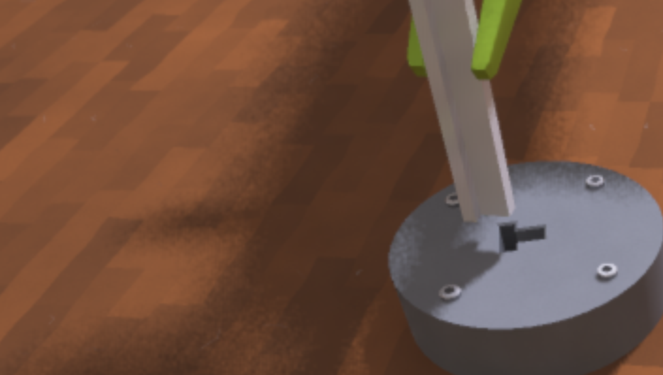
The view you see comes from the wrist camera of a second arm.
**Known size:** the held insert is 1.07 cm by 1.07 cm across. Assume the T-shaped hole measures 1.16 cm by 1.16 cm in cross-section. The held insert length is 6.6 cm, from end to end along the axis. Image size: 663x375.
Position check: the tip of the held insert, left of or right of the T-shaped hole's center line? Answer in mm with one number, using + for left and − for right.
5.7
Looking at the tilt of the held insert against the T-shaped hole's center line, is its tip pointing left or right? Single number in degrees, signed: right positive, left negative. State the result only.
-1
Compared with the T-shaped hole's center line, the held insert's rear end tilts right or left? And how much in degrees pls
1 degree right
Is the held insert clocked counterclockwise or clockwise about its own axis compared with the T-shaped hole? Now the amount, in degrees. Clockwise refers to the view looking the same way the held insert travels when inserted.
19 degrees clockwise
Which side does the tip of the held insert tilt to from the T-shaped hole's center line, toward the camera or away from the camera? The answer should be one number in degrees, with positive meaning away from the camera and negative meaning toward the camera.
-2
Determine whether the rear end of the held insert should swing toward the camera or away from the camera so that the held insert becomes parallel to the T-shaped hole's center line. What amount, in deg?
2 degrees toward
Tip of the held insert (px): x=492, y=211
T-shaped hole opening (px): x=521, y=234
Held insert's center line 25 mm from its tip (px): x=471, y=119
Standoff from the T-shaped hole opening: 9.1 mm
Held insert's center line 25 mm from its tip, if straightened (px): x=469, y=122
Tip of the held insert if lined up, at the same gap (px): x=514, y=205
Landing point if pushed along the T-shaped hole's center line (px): x=499, y=240
